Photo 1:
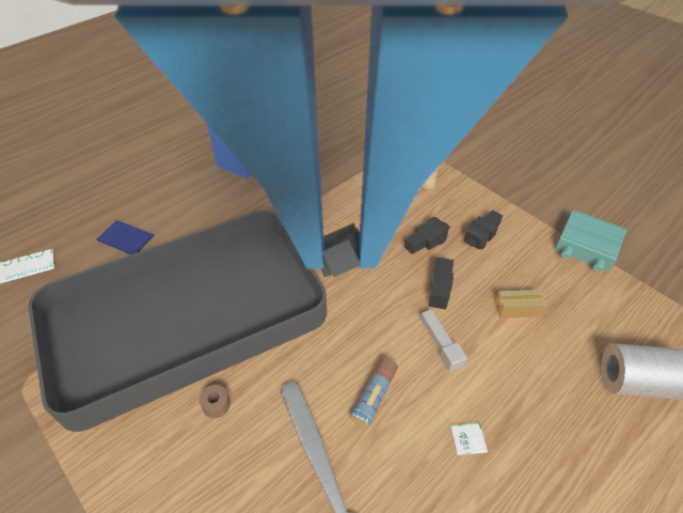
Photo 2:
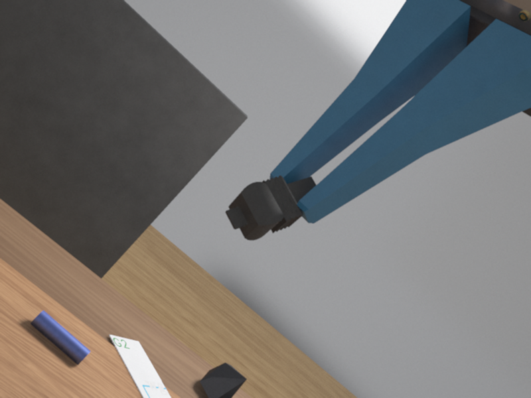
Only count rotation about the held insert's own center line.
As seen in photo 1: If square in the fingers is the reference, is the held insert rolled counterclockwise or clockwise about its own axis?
Counterclockwise

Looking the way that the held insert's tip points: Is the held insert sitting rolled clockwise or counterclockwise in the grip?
Counterclockwise
